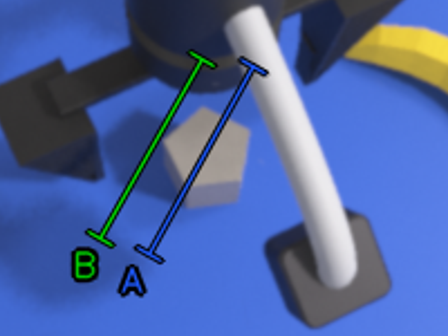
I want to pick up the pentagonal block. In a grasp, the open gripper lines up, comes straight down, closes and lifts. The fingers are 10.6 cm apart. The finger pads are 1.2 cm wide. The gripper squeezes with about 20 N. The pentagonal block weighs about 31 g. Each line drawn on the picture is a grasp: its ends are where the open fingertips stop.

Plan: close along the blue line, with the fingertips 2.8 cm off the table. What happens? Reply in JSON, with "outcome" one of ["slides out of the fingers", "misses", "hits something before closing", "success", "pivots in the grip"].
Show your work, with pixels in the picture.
Open fingertips: (149, 254) and (253, 66)
Way in: clear.
The fingers overlap it by 0.4 cm from their tips.
Width at the pads: 3.8 cm
Once gripped, the pads press on it head-on.
Weight: about 31 g
Center of mass: (208, 161), 0.1 cm horizontally from the middle of where it's gripped
The pads can hold that.
Answer: {"outcome": "success"}
